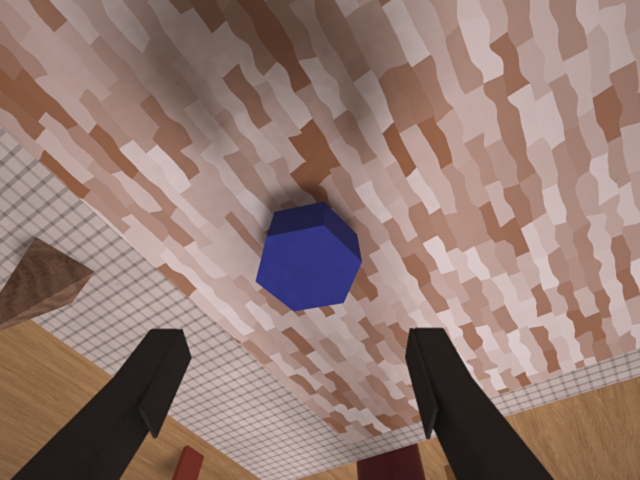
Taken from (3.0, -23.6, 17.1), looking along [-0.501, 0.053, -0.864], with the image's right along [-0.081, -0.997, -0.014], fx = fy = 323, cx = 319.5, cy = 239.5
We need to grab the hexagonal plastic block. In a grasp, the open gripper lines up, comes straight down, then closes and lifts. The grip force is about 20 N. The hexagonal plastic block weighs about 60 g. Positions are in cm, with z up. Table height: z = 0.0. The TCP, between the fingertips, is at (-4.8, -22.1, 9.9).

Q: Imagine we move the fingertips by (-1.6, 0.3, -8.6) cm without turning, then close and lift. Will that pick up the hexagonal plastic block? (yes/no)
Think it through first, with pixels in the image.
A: Open fingertips: (245, 246) and (366, 245)
Their height above the table: 1.4 cm
Way in: clear.
The fingers overlap it by 1.6 cm from their tips.
Width at the pads: 5.5 cm
Once gripped, the pads press on it about 10° from head-on.
Weight: about 60 g
Center of mass: (308, 257), 0.7 cm horizontally from the middle of where it's gripped
The pads can hold that.
Answer: yes

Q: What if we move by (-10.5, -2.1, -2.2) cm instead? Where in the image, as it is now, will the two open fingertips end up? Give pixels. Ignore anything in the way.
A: (298, 446) and (428, 447)

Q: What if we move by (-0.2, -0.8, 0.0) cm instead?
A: (215, 346) and (433, 346)
